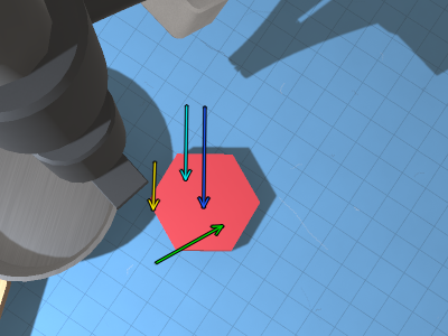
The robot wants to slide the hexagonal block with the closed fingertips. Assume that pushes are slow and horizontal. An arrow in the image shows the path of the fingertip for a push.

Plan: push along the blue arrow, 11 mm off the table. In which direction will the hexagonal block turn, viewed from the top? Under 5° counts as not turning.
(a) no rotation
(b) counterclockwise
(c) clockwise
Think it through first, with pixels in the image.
The push goes from [204, 107] to [203, 206].
In the image, it goes mostly down.
The center of mass is at [204, 202].
The push's line passes through the center of mass.
Pushing down, through the center of mass, slides it with almost no turn.
Answer: a
